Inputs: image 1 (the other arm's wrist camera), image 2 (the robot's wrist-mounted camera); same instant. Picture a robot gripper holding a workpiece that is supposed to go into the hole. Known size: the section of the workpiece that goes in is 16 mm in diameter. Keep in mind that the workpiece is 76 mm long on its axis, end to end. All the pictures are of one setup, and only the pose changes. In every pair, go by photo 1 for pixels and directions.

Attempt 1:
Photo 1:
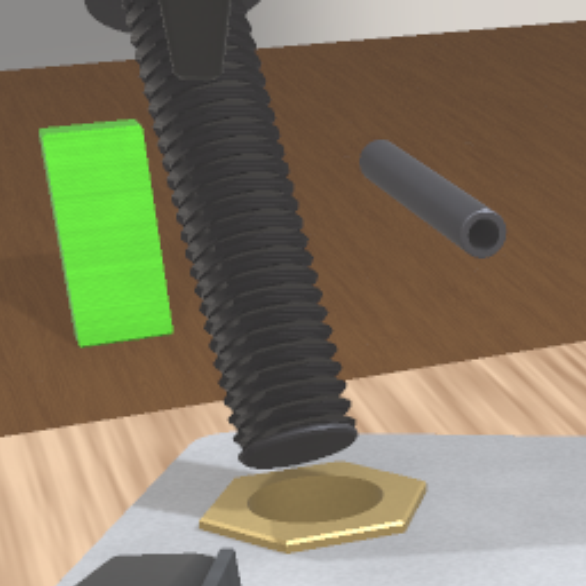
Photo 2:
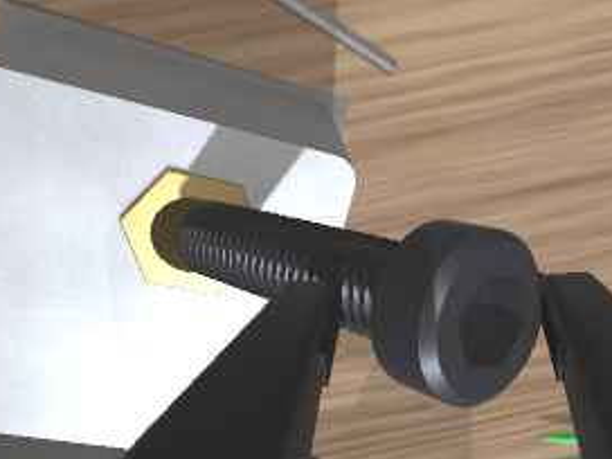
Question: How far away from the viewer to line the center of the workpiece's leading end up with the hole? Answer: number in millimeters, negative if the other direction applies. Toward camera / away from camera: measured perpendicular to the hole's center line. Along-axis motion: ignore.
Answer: -4
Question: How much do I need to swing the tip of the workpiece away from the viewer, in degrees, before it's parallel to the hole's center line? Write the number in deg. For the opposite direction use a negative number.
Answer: +33
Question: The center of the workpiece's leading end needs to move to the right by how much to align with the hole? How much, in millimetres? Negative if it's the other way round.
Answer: +1
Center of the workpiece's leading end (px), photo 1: (300, 451)
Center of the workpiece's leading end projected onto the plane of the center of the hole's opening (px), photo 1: (304, 488)

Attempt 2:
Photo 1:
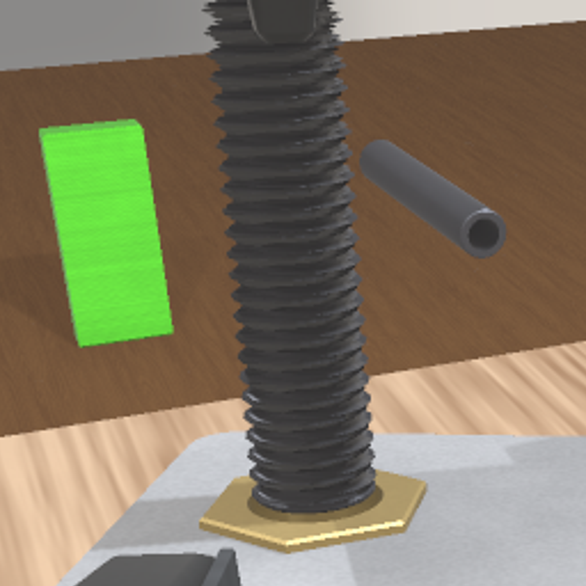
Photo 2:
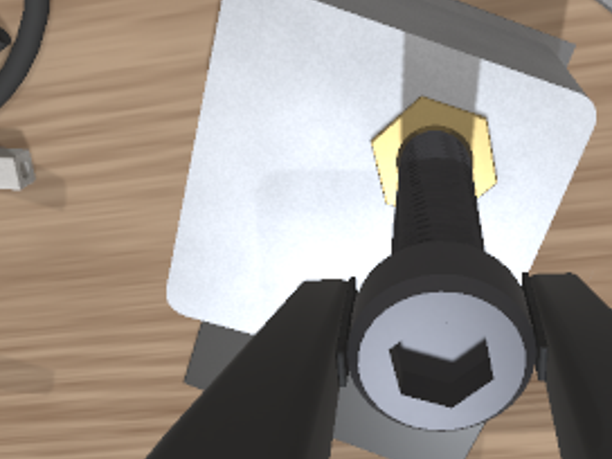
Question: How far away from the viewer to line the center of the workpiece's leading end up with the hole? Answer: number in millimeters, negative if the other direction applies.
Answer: 0
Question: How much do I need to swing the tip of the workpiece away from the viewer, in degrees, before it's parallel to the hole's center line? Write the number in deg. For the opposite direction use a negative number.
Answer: 0
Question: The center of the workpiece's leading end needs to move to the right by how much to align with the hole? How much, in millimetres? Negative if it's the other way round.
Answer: 0
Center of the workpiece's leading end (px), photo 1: (315, 493)
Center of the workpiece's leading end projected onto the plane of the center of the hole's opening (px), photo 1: (315, 498)

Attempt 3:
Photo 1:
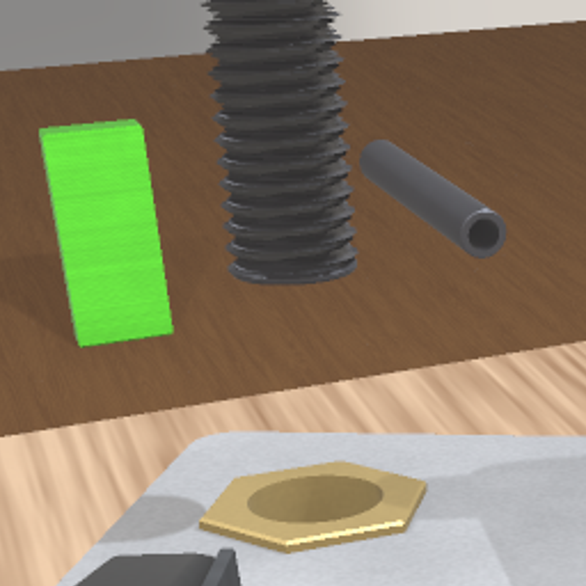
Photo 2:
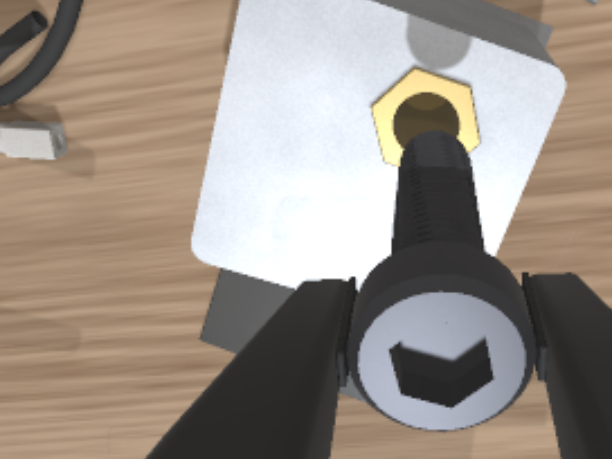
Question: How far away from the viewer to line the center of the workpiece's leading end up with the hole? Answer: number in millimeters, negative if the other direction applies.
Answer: -2
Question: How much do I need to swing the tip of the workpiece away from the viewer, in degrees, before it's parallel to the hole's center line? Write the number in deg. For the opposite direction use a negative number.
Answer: 0
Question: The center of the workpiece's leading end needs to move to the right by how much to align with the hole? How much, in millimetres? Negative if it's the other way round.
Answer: 0
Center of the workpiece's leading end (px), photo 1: (294, 271)
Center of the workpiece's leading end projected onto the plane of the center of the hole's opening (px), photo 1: (313, 493)

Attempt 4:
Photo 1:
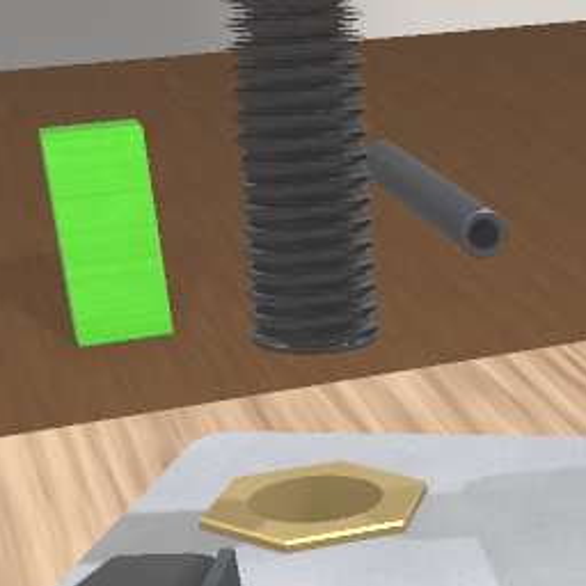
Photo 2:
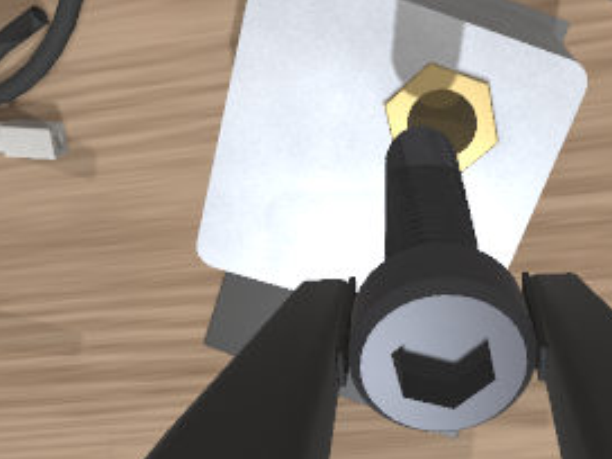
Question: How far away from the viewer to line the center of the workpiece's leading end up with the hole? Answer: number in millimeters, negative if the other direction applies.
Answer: +5
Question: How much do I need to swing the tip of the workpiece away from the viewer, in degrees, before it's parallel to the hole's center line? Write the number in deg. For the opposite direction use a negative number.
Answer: +3
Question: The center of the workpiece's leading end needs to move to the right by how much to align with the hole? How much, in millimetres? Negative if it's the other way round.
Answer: -2
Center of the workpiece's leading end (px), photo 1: (316, 340)
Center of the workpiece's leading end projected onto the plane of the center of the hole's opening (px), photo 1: (330, 510)

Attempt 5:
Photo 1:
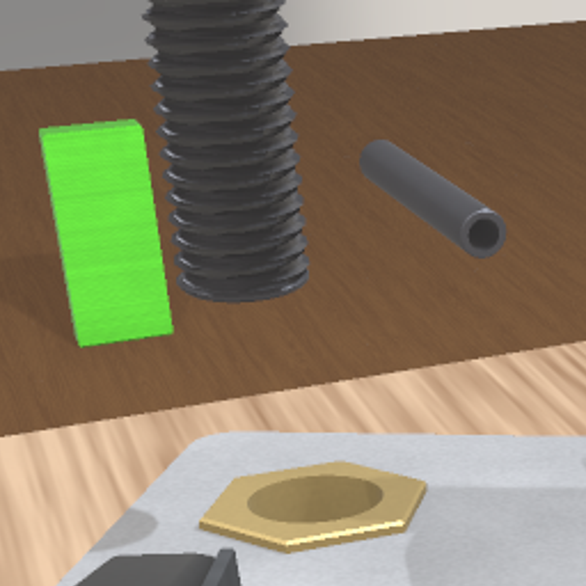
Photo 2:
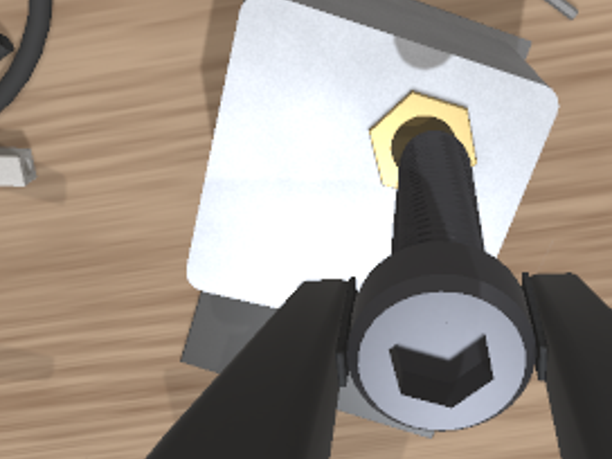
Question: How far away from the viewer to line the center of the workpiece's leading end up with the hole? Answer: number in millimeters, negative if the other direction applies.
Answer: 0
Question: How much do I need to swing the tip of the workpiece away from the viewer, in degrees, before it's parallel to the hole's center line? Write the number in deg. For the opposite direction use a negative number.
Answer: -5
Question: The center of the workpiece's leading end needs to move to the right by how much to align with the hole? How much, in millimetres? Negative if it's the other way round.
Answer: +6
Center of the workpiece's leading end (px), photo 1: (244, 282)
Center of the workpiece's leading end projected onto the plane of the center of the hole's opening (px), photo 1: (266, 503)
